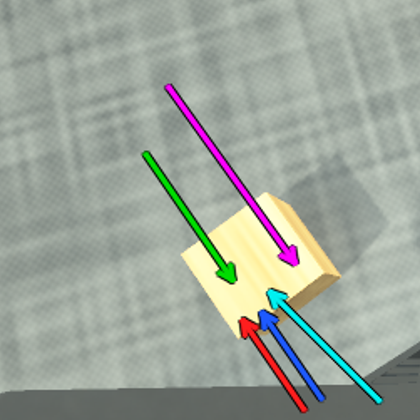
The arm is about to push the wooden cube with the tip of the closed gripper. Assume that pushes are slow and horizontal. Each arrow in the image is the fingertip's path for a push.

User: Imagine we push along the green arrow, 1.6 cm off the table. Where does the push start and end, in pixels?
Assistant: From [145, 154] to [232, 280]

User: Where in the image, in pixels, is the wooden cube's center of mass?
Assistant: [266, 266]

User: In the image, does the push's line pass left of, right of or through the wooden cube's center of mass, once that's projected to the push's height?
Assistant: Left of it

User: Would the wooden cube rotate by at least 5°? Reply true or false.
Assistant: true
